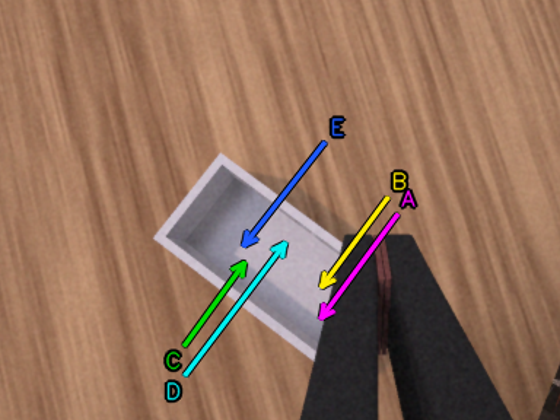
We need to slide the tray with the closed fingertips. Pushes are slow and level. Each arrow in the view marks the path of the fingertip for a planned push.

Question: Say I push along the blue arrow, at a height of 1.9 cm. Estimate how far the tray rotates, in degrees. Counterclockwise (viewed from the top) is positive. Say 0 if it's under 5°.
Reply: 40
